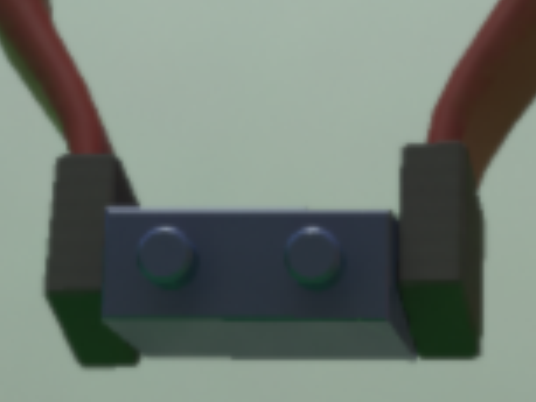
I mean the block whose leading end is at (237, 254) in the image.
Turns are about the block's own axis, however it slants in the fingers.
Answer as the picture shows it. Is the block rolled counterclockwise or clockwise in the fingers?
clockwise
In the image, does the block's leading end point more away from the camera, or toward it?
toward
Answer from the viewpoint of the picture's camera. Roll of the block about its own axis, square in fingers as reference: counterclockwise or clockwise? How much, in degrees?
clockwise, 1.7 deg
